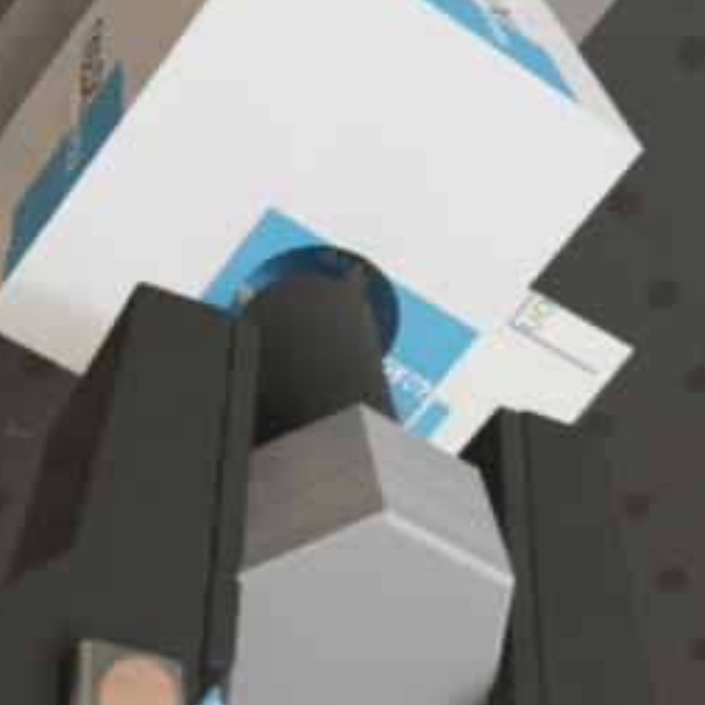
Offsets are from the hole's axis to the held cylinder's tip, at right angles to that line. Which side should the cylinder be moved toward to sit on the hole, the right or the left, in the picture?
right

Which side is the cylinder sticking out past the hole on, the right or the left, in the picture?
left
